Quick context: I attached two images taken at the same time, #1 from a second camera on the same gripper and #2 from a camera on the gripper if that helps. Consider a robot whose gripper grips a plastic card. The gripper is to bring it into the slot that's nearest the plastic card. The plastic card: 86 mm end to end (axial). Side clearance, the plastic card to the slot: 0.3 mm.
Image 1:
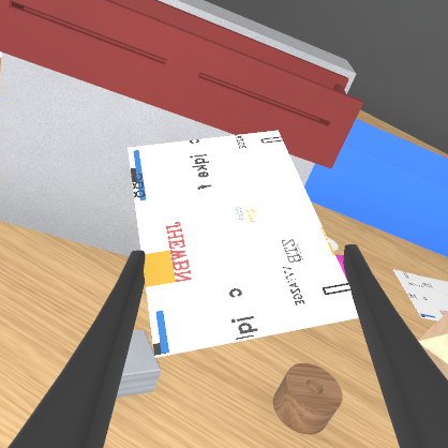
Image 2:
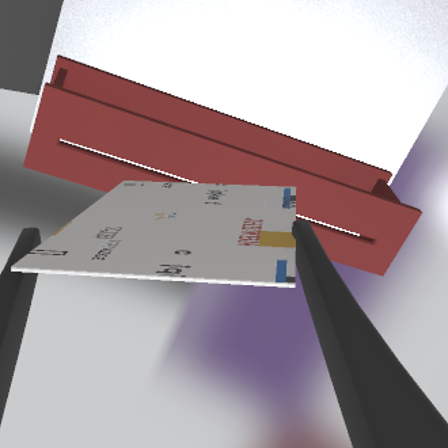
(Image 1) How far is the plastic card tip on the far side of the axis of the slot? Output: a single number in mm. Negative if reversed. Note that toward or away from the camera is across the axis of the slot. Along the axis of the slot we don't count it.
6.3
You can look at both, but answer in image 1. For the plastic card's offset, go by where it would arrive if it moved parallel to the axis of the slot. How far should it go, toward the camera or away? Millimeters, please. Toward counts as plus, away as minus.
+6.3 mm
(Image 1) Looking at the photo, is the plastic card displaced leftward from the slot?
Yes
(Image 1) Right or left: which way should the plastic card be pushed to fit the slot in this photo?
It should be pushed to the right.
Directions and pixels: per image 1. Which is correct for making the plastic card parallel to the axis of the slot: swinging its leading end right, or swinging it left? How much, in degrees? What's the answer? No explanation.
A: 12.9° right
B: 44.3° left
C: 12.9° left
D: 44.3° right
A
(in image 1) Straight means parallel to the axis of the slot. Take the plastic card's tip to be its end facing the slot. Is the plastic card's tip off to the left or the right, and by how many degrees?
The left, 12.9°
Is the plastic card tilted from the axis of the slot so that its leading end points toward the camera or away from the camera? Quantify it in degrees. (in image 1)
13.4° toward
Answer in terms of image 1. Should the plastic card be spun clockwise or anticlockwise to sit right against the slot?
clockwise
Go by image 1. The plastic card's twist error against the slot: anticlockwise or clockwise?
The twist error is anticlockwise.
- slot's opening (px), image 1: (266, 101)
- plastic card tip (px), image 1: (205, 139)
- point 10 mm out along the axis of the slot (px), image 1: (267, 109)
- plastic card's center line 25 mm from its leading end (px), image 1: (218, 183)
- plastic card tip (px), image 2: (208, 185)
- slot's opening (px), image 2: (136, 166)
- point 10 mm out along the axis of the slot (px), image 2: (135, 178)
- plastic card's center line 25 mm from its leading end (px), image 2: (196, 203)
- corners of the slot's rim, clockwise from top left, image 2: (61, 140), (207, 186), (205, 190), (60, 144)
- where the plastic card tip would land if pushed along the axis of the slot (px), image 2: (202, 151)
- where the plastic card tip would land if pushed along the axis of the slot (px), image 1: (209, 114)
